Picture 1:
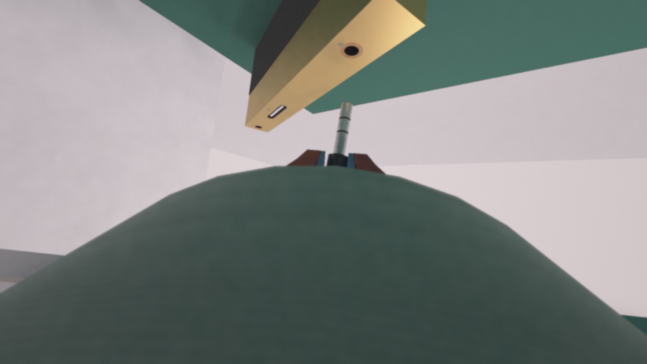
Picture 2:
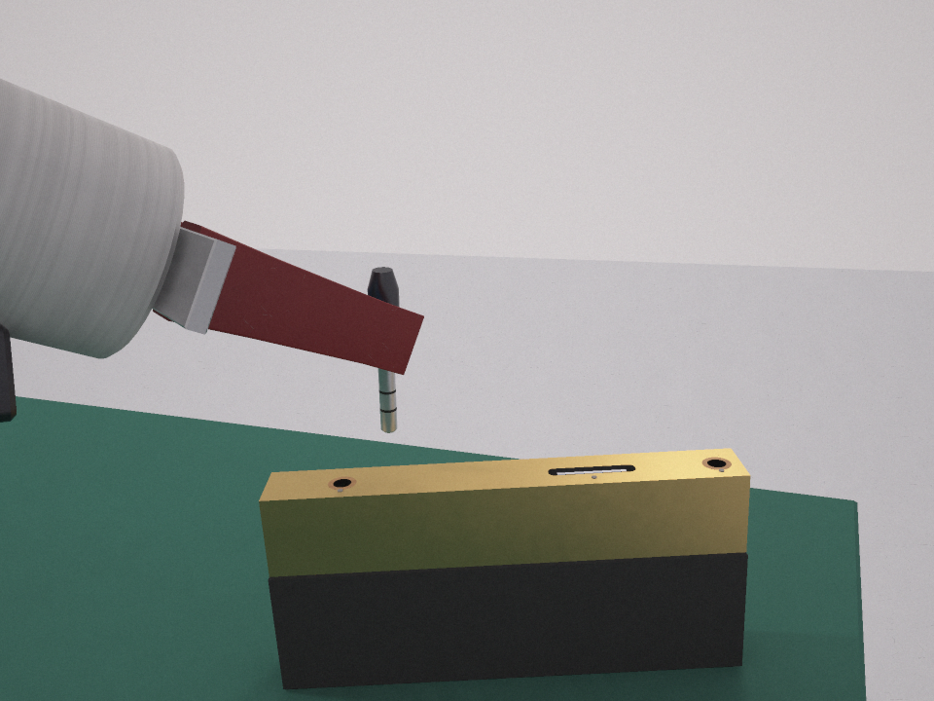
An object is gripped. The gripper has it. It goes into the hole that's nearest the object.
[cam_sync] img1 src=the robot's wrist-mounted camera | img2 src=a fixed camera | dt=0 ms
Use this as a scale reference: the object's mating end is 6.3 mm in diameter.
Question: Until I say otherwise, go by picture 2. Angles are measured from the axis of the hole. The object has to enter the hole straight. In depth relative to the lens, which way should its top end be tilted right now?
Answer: Away from the lens

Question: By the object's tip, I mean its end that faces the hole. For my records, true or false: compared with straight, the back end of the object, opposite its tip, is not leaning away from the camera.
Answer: True

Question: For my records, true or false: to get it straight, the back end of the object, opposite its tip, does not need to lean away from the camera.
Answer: False

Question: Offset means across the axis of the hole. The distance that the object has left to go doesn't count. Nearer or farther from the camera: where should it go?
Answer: nearer

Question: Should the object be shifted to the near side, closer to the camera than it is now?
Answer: Yes

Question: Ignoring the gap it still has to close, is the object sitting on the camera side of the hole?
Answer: No

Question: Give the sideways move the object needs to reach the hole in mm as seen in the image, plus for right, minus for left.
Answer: -19.4 mm

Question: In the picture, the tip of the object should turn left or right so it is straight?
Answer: right

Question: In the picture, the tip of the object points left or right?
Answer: left
